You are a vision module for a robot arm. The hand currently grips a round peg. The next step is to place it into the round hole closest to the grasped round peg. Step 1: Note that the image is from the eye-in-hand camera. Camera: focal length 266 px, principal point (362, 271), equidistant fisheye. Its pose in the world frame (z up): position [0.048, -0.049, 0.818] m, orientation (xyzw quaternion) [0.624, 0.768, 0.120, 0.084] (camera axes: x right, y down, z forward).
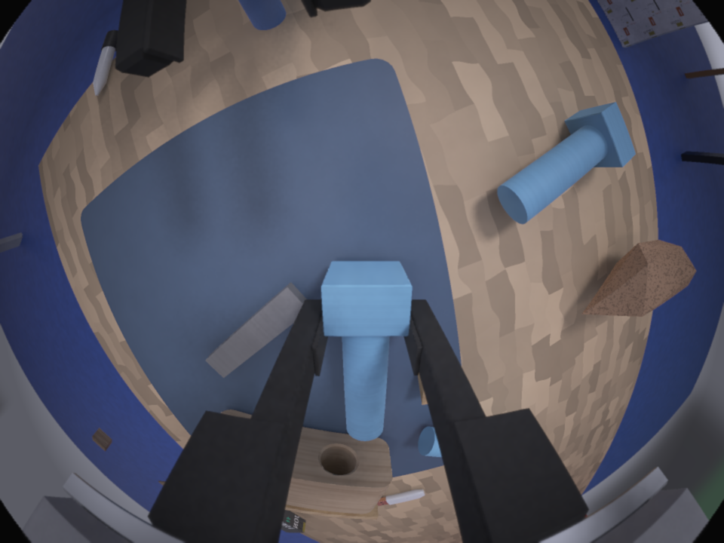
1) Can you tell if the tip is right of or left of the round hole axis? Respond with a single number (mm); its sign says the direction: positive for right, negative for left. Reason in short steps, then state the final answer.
Tip at (364, 426), round hole at (338, 459)
Gap along the axis ≈ 34.3 mm
Pushed straight in, it lands at (353, 456)
Its miss has a component of 13.3 px right
Scale that way ≈ 1.52 px/mm
Offset = 13.3 / 1.52 = 8.8 mm
=> 8.8
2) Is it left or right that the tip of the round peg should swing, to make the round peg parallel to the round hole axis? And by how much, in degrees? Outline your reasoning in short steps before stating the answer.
Tip at (364, 426)
50 mm back along its center line: (365, 361)
If it were straight, that would be at (387, 362)
The difference has a component of 20.7 px left
At about 2.08 px/mm, that's 20.7 / 2.08 = 10.0 mm
Its tail end leans asin(10.0 / 50) = 12° that way, so its tip points right
=> left, 12 degrees
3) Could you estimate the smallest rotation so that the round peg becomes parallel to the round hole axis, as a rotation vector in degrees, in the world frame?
[0, -1, -12]
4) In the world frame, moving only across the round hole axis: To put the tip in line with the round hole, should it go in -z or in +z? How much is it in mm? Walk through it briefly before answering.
Move right ≈ -8.8 mm, along [0.00, 0.97, 0.24]
Move away from the camera ≈ -5.7 mm, along [0.00, 0.24, -0.97]
z: -8.8 × 0.24 + -5.7 × -0.97 = 3.4 mm
=> +z, 3.4 mm
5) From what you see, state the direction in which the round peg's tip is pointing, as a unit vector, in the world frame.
[0.98, 0.21, -0.01]
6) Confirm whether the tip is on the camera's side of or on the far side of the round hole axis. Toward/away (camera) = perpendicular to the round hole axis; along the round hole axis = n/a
far side
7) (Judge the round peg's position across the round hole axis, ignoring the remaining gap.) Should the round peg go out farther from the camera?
No
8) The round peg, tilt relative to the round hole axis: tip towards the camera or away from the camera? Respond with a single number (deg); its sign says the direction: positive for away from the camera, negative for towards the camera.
4
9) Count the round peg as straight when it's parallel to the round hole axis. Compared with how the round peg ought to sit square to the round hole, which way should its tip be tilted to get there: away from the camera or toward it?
Toward it
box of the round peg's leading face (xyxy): [346, 414, 383, 440]
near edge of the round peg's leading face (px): (360, 440)
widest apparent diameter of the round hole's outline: 37 px
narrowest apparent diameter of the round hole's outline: 28 px
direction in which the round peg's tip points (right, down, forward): [0.00, 0.95, 0.30]
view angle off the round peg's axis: 39 degrees
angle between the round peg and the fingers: 90 degrees
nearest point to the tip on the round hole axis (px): (348, 429)
